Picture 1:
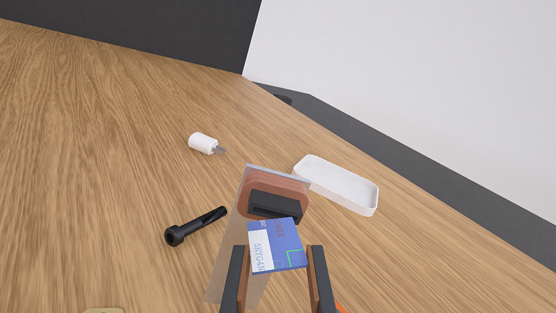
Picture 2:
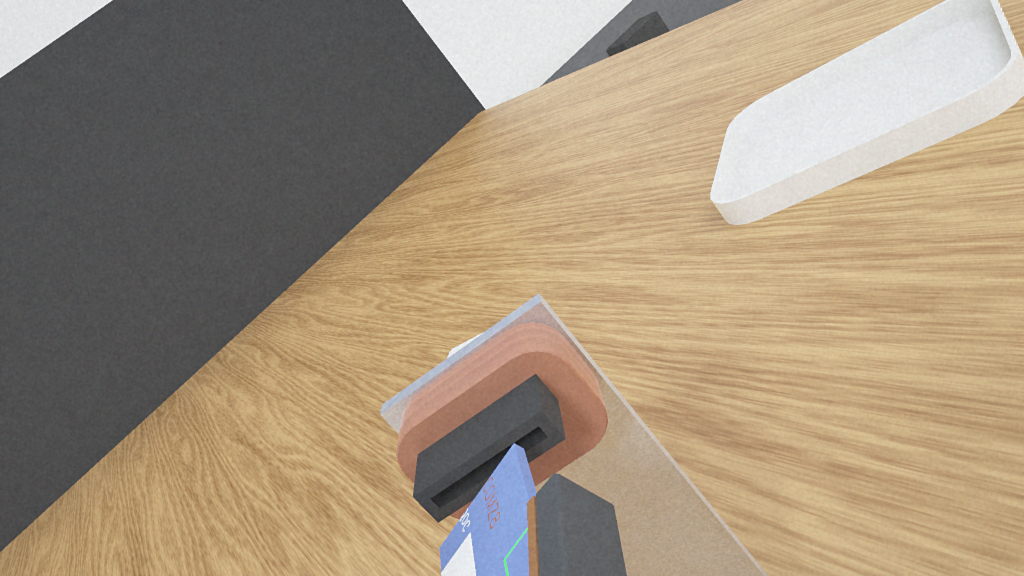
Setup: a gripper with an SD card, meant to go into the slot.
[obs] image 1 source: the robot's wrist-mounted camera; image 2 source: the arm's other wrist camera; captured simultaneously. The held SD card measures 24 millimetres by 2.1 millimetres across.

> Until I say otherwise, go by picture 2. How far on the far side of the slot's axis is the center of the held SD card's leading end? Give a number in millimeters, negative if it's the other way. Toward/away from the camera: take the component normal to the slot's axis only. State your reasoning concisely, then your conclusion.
Picture 2: leading end at x=481, y=498, slot at x=488, y=468
Picture 1: leading end at x=269, y=220, slot at x=275, y=214
Let g be the gap along the axis, d the offset away from picture 2's camera, and s the offset to the right in picture 2
s ≈ -1.4 mm
In picture 2 it looks 5.1 mm out along the axis: 0.57 g + 0.82 d + 0.01 s = 5.1
In picture 1 it looks -3.2 mm across the axis (right is positive): -0.85 d + 0.52 s = -3.2
Solving: g = 4.8 mm, d = 2.9 mm
=> 2.9

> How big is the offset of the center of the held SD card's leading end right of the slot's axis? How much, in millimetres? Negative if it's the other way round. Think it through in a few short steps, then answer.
Leading end at x=481, y=498, slot at x=488, y=468
Gap along the axis ≈ 4.8 mm
Pushed straight in, it lands at x=480, y=481
Its miss has a component of 7.9 px left
Scale that way ≈ 5.5 px/mm
Offset = 7.9 / 5.5 = 1.4 mm
=> -1.4

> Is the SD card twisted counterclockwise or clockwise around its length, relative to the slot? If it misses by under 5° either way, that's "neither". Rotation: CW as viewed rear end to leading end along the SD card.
counterclockwise

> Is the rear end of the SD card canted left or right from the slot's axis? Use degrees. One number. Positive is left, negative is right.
-5

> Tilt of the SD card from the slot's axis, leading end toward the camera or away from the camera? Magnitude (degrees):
away, 5°
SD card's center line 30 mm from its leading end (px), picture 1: x=280, y=265
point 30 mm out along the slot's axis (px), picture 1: x=278, y=256
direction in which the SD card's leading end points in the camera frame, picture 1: [-0.18, -0.43, 0.89]
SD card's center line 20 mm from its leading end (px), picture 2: x=492, y=568
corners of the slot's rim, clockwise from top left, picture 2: x=430, y=498, x=538, y=426, x=548, y=437, x=440, y=508
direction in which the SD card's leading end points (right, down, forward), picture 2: [-0.12, -0.28, 0.95]
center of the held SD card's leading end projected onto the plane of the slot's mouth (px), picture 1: x=269, y=215
